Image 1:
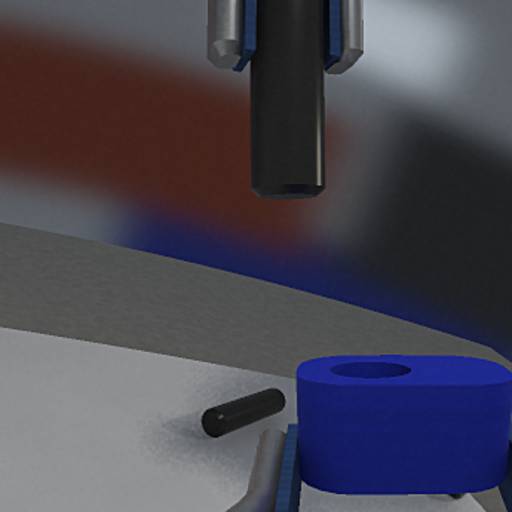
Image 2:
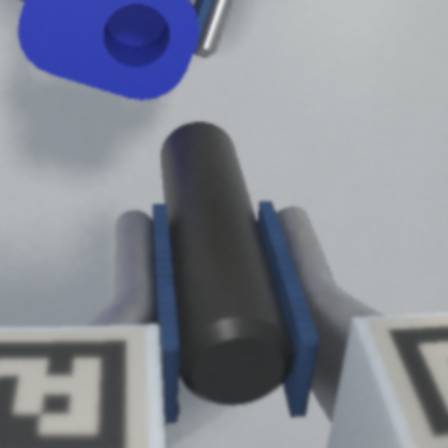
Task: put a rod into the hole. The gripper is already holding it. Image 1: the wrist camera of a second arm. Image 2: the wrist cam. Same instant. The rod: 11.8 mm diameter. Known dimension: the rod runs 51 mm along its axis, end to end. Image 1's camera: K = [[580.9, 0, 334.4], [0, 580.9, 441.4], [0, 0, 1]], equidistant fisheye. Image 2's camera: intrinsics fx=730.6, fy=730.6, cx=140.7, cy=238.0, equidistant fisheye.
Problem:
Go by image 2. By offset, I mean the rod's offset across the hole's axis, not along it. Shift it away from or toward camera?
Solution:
Toward
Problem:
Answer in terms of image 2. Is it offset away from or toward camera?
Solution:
Away
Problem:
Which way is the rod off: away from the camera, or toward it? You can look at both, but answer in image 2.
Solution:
away
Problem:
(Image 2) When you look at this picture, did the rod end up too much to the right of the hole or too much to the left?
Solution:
right
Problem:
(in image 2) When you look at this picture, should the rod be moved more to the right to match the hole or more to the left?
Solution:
left
